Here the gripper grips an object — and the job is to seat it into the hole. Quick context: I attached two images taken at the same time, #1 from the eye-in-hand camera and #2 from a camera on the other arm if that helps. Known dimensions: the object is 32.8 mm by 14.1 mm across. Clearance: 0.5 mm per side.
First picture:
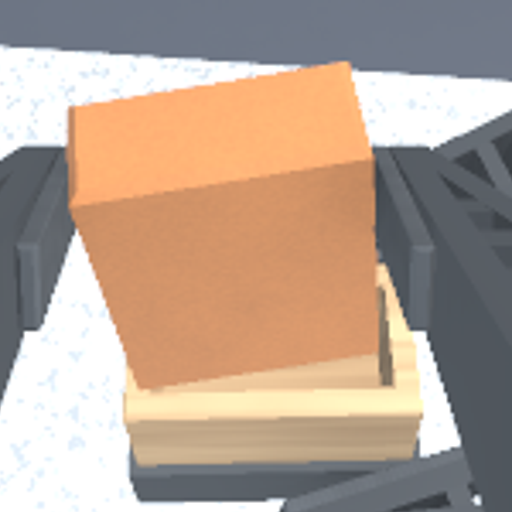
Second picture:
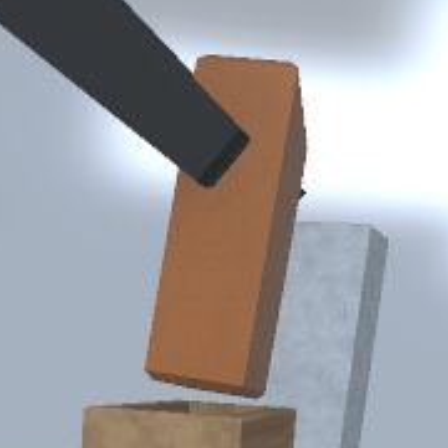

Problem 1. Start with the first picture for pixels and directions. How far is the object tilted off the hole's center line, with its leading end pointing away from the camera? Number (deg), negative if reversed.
-5

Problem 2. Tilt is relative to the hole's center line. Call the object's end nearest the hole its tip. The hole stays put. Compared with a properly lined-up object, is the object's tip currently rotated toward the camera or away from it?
The tip is rotated 5° toward the camera.

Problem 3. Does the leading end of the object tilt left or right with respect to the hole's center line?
right

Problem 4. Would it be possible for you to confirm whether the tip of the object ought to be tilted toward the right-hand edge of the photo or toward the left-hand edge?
It ought to be tilted toward the left-hand edge.

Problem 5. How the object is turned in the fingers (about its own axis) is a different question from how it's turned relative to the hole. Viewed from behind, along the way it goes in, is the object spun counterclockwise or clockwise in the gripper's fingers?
counterclockwise

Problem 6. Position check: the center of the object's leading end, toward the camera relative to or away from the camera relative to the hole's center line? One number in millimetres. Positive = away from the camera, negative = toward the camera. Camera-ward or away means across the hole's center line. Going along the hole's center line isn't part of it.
0

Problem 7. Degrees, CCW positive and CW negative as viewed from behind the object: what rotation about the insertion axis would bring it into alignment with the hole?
-6°

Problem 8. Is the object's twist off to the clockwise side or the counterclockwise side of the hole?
counterclockwise

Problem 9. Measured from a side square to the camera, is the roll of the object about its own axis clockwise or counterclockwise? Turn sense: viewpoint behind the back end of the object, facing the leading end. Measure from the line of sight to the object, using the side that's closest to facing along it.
clockwise
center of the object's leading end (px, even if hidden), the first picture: [252, 329]
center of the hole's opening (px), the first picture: [269, 338]
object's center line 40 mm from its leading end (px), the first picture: [218, 157]
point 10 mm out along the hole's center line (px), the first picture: [268, 308]
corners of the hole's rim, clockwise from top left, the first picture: [151, 292], [384, 285], [395, 387], [148, 394]
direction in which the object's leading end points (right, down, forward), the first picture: [0.13, 0.66, 0.74]
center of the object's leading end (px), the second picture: [210, 390]
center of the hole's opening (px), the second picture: [203, 407]
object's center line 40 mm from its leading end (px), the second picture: [253, 138]
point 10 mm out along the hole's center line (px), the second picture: [207, 343]
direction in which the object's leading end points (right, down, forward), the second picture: [-0.17, 0.98, 0.04]
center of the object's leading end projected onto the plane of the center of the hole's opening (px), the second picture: [209, 406]
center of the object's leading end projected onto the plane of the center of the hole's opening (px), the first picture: [253, 337]

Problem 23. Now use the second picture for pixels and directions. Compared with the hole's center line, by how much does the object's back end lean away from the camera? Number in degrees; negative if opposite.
2

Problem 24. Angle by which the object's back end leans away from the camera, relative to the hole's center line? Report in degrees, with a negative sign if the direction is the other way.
2
